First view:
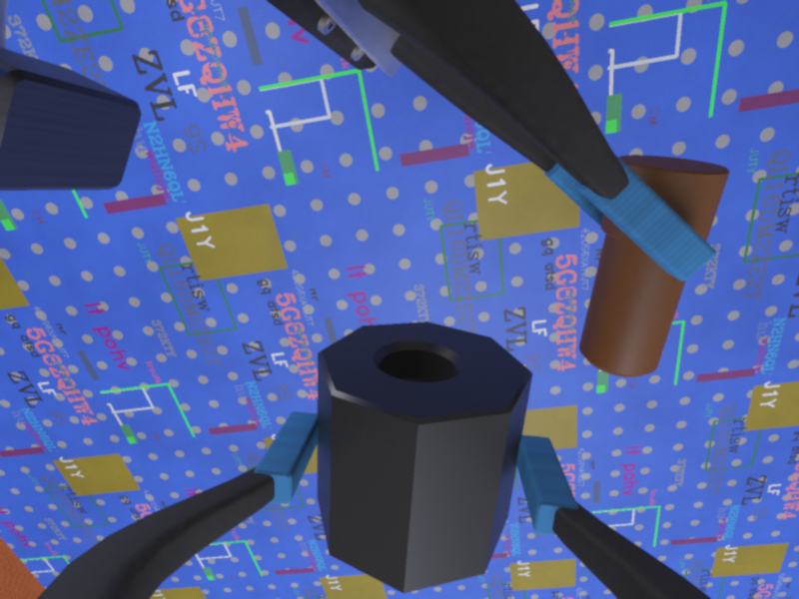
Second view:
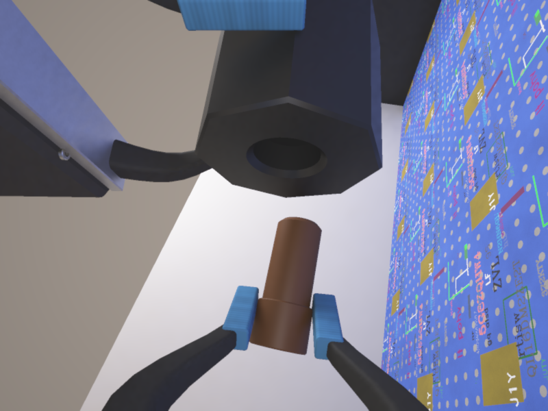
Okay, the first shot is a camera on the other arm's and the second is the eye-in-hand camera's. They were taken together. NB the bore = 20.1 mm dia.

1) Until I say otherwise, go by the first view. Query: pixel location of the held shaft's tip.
(615, 360)
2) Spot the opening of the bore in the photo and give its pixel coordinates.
(418, 359)
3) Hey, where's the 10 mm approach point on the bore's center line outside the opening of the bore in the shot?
(421, 324)
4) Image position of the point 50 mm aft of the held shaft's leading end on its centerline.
(668, 171)
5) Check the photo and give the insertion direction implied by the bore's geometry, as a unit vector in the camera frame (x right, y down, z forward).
[-0.06, 0.94, 0.33]
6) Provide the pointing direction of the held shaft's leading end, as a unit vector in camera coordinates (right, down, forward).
[-0.05, 0.90, 0.42]
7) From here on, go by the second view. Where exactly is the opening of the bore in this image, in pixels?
(286, 160)
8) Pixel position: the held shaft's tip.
(300, 223)
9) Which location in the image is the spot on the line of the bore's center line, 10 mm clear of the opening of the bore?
(283, 190)
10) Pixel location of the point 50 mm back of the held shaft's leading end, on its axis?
(278, 343)
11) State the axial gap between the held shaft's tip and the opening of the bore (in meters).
0.0017 m
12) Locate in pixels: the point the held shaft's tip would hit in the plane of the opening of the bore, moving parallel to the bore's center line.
(300, 219)
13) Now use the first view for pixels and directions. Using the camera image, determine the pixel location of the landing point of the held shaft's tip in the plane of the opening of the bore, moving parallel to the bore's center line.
(614, 366)
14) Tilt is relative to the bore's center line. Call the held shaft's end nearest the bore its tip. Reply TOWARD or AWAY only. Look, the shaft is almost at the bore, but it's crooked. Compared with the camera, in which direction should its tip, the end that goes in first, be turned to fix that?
TOWARD
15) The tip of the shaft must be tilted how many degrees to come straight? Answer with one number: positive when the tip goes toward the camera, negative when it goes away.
+6°
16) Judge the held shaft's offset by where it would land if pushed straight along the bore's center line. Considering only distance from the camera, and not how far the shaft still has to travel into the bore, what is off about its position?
It is too far from the camera
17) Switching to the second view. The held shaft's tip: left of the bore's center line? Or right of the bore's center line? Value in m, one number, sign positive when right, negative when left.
0.0069
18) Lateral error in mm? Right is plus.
6.9 mm
